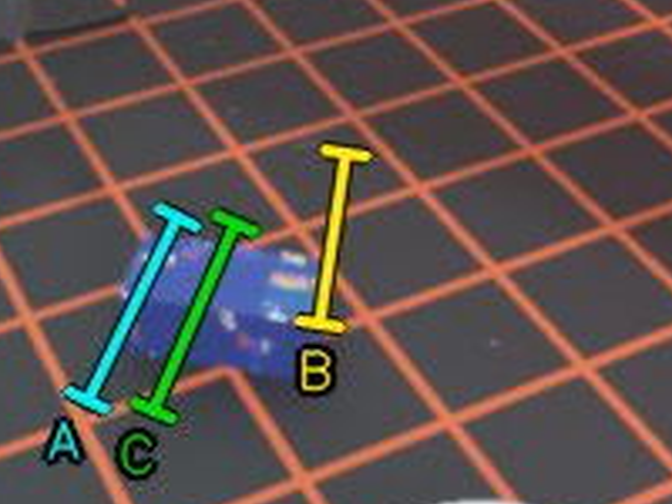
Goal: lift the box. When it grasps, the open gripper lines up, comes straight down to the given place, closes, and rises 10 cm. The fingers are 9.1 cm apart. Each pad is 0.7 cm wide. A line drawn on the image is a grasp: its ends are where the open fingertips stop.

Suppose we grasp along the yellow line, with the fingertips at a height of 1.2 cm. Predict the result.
A finger hits the box on the way in.
